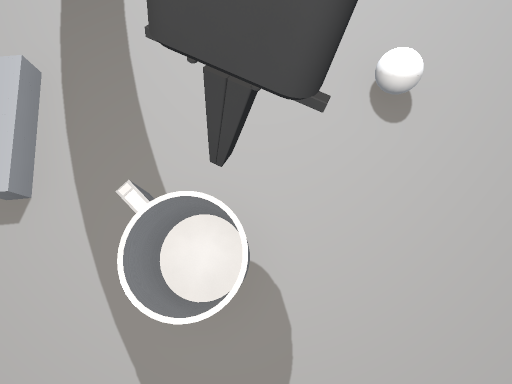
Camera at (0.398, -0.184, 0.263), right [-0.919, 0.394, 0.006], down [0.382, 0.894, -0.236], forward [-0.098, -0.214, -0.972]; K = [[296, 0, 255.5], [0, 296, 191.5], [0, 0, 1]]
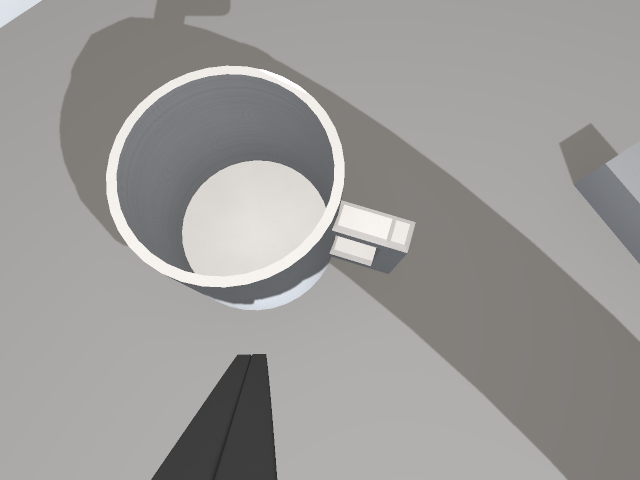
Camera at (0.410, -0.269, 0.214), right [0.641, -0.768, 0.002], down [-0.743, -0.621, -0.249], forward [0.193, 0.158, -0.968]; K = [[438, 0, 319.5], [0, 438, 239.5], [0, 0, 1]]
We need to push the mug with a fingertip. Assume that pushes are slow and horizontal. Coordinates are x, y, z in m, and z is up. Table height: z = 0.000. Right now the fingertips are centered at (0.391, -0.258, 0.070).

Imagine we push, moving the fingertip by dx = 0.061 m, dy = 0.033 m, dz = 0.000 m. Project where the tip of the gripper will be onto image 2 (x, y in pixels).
(300, 173)

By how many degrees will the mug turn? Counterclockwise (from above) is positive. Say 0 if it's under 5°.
29

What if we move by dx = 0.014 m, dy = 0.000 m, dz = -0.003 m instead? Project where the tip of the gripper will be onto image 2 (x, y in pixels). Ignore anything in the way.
(283, 340)

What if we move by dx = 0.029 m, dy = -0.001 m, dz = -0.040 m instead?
(316, 316)

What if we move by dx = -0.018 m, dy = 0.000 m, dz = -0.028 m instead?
(231, 411)

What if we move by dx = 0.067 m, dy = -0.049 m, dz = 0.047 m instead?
(588, 295)

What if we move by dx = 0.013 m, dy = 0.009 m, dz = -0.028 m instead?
(268, 329)

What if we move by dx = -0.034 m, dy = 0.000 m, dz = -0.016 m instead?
(192, 455)

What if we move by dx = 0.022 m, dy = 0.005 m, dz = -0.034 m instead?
(293, 318)

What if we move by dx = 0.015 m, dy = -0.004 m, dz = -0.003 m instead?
(293, 347)
